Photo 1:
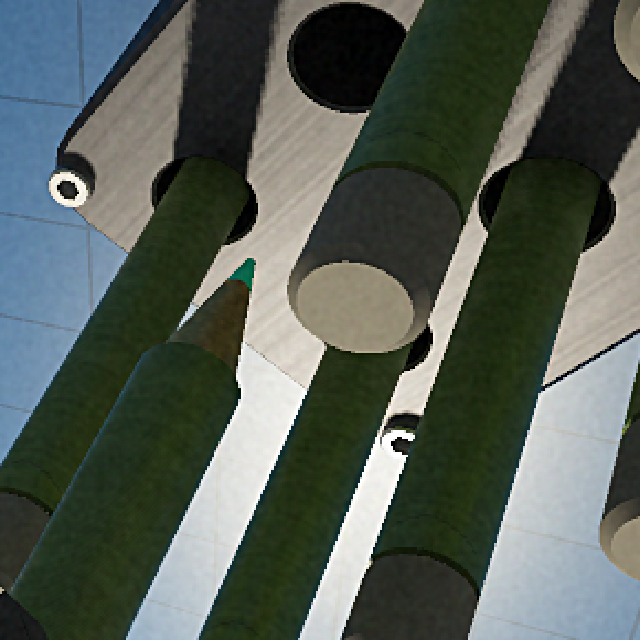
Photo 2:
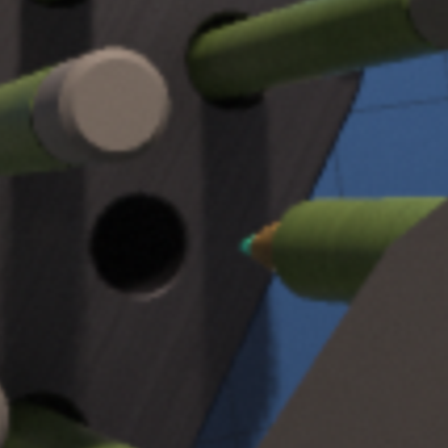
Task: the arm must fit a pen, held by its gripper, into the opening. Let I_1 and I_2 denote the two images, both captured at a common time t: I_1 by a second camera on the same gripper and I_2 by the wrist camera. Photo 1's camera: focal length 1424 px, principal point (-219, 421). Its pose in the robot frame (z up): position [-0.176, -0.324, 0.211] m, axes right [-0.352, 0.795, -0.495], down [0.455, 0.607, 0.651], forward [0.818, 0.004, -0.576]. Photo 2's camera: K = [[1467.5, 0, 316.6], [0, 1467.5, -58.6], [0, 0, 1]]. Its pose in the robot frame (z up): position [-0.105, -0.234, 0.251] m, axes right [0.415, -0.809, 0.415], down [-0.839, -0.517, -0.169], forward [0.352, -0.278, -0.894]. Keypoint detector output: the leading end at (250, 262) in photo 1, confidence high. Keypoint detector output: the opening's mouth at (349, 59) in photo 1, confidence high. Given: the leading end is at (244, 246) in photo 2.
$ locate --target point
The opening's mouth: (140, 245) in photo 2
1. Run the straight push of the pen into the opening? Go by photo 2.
Yes. It's lined up and straight, so push it straight in.
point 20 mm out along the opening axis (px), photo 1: (304, 146)
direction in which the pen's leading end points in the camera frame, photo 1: [0.49, -0.65, 0.58]
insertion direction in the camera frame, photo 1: [0.49, -0.65, 0.58]
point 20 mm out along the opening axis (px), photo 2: (187, 247)
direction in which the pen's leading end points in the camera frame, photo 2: [-0.42, 0.17, 0.89]
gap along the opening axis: 42 mm
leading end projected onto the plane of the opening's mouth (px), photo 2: (136, 241)
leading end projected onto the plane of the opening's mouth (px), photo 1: (353, 63)

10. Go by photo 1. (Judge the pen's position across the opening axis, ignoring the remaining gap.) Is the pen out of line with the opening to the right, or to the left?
right

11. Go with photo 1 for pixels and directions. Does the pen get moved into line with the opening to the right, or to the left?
left
